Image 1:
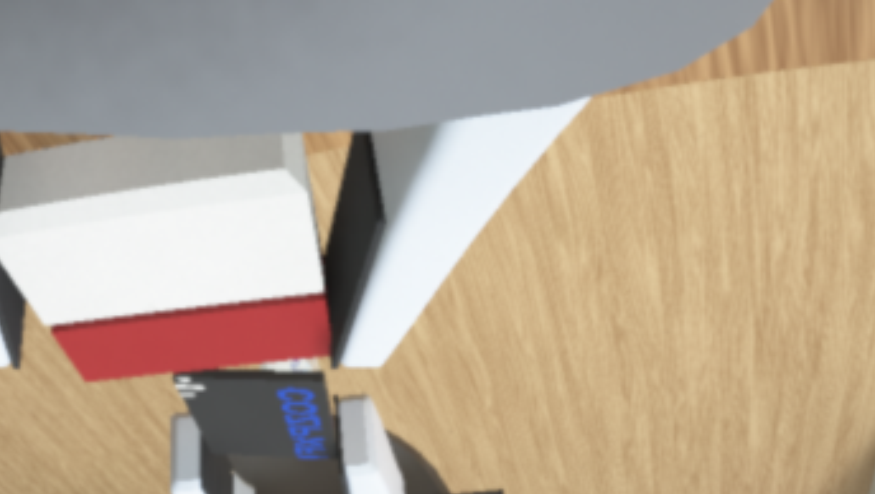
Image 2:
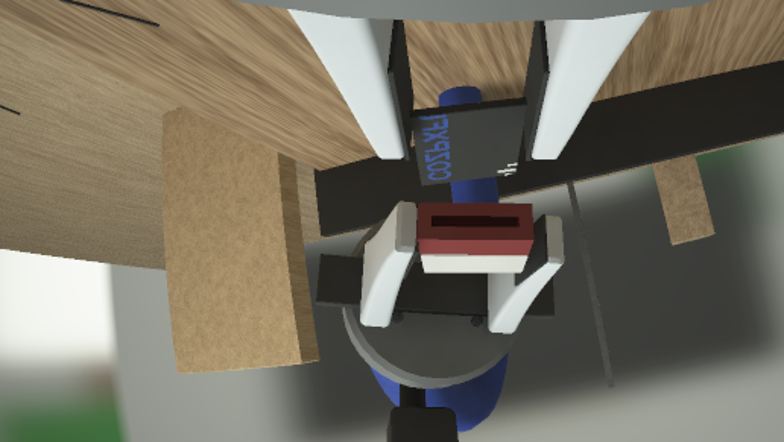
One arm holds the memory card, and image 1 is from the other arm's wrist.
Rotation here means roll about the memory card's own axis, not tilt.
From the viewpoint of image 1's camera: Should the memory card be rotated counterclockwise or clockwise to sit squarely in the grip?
Counterclockwise
